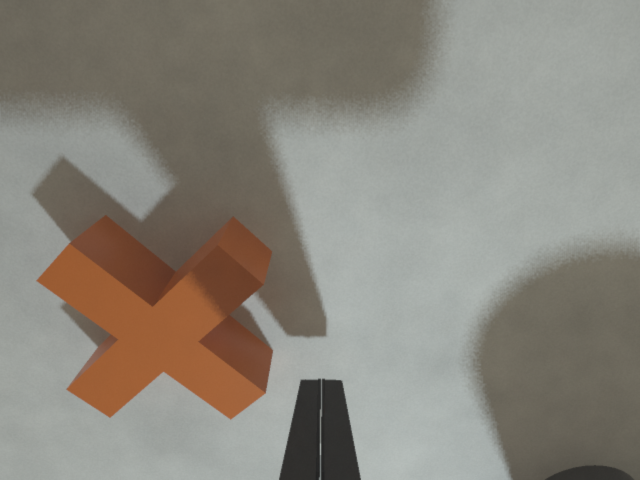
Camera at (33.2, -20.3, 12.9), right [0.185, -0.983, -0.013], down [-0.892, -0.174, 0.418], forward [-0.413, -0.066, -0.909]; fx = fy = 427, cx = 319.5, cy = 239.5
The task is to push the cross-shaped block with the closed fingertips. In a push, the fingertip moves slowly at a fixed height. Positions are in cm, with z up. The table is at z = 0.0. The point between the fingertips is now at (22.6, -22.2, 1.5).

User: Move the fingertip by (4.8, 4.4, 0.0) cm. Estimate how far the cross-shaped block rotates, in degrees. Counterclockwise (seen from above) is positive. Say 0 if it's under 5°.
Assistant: 33

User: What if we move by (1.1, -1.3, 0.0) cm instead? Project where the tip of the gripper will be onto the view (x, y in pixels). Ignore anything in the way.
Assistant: (365, 367)
